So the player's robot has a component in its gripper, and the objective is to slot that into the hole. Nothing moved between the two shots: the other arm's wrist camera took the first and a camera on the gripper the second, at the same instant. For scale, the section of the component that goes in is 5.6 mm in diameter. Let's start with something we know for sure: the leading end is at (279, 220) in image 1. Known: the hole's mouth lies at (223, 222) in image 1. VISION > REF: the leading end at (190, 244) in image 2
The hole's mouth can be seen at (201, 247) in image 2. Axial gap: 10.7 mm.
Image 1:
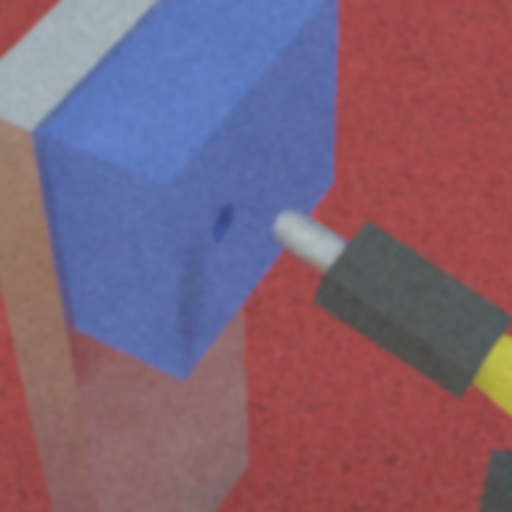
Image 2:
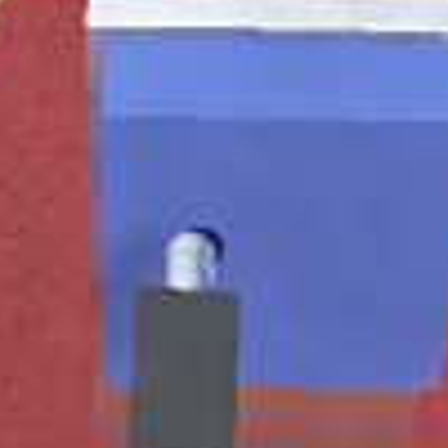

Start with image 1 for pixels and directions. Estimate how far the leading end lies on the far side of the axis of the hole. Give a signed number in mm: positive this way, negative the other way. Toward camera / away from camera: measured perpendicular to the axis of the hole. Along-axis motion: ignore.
-7.7
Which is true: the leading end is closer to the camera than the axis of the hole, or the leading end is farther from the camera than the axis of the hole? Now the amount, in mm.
Closer, 7.7 mm
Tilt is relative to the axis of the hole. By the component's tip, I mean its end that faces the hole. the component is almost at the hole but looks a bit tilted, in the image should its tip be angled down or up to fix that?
its tip should be angled down.
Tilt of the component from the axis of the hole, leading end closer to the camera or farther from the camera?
Closer
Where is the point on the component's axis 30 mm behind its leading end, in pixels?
(457, 338)
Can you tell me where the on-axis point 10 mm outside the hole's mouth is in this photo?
(282, 247)
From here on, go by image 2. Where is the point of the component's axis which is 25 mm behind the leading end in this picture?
(182, 404)
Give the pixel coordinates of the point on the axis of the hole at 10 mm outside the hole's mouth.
(204, 292)
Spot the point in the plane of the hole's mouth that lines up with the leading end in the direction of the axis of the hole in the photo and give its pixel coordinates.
(188, 197)
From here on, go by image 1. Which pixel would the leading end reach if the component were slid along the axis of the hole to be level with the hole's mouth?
(214, 193)
